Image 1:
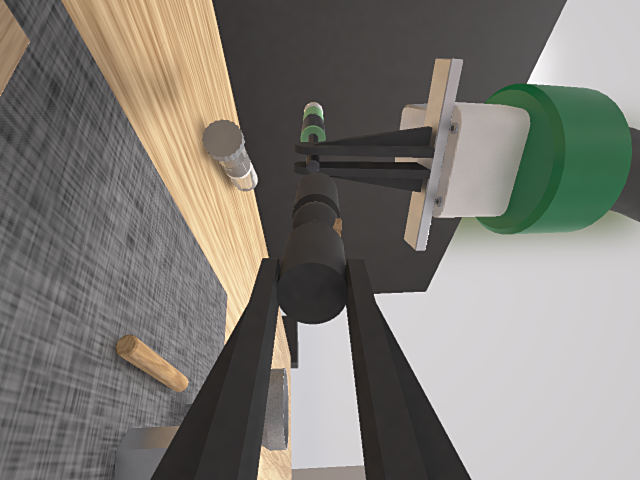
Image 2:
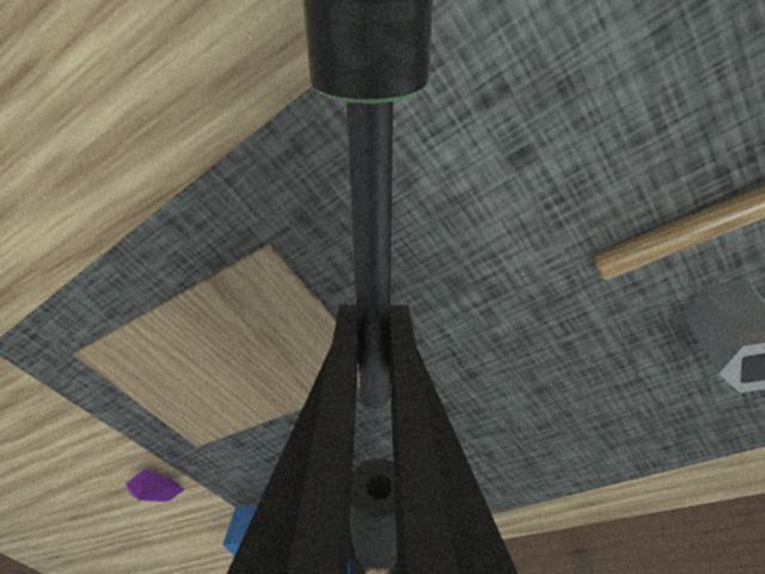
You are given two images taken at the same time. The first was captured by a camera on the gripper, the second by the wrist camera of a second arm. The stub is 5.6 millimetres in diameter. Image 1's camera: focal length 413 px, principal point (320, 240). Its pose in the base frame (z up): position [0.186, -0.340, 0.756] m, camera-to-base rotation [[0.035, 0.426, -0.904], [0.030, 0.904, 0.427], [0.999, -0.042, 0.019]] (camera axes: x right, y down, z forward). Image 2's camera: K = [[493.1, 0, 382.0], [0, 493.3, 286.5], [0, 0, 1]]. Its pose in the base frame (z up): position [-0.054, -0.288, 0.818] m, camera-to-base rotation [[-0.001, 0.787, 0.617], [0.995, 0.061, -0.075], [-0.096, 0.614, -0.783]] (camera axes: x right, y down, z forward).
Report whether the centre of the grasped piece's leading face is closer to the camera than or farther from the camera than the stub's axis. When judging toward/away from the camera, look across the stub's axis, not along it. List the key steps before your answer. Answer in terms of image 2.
Image 2: leading end at (378, 486), stub at (374, 398)
Image 1: leading end at (317, 191), stub at (312, 167)
Let g be the gap along the axis, d the offset away from image 2's camera, and s the offset to the right in image 2
s ≈ 0.6 mm
In image 2 it looks 19.3 mm out along the axis: 0.61 g - 0.79 d = 19.3
In image 1 it looks 1.6 mm across the axis (right is positive): -1.0 d - 0.07 s = 1.6
Solving: g = 29.5 mm, d = -1.6 mm
So: Closer
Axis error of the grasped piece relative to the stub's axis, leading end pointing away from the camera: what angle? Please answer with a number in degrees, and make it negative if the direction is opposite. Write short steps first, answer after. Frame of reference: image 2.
Leading end at (378, 486)
30 mm back along its center line: (378, 542)
If it were straight, that would be at (379, 545)
The difference has a component of 2.8 px farther from the camera
At about 3.93 px/mm, that's 2.8 / 3.93 = 0.7 mm
Its tail end leans asin(0.7 / 30) = 1° that way, so its leading end points closer to the camera
So: -1
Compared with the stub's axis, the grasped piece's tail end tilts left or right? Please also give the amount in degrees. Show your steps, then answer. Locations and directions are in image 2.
Leading end at (378, 486)
30 mm back along its center line: (378, 542)
If it were straight, that would be at (379, 545)
The difference has a component of 1.1 px left
At about 3.79 px/mm, that's 1.1 / 3.79 = 0.3 mm
Its tail end leans asin(0.3 / 30) = 1° that way, so its leading end points right
So: Left, 1°
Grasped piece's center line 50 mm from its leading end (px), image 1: (313, 257)
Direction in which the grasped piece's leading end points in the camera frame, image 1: [0.01, -0.42, 0.91]
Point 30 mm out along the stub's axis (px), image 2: (376, 481)
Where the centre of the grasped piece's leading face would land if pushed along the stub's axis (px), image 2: (378, 405)
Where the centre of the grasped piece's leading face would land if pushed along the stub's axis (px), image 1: (316, 168)
